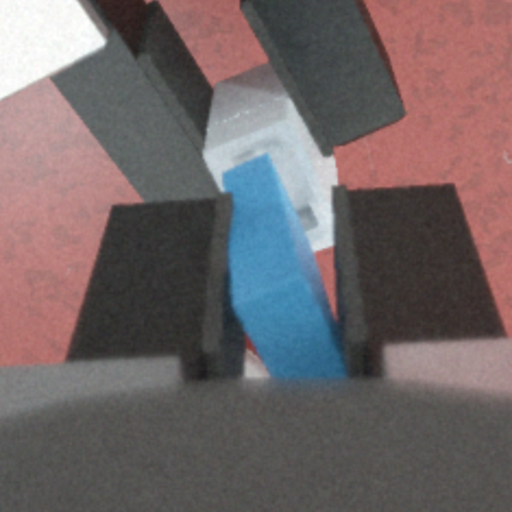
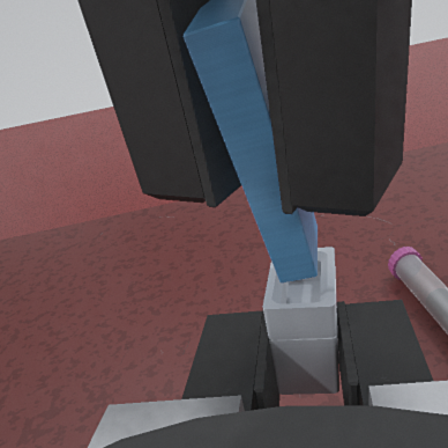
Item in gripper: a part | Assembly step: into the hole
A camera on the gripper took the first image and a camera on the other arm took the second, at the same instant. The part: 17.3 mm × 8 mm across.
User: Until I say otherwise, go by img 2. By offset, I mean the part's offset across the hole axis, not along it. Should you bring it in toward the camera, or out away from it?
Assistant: Out away from it
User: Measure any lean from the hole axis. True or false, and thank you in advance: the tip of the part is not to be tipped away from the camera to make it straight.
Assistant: True
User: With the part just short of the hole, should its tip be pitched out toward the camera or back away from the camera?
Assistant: Out toward the camera
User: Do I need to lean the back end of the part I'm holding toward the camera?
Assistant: No.
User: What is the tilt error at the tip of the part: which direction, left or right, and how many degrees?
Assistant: Right, 10°
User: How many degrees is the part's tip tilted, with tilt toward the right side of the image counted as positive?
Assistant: 10°
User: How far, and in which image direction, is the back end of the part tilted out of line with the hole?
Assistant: 10° to the left
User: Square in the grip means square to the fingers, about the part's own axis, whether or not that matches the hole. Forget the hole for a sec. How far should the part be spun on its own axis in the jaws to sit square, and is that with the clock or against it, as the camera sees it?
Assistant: 19 degrees with the clock
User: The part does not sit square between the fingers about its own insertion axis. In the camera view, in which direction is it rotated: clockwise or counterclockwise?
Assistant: Counterclockwise
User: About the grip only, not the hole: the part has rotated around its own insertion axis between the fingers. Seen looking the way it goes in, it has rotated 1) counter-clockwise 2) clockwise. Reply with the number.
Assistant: 1
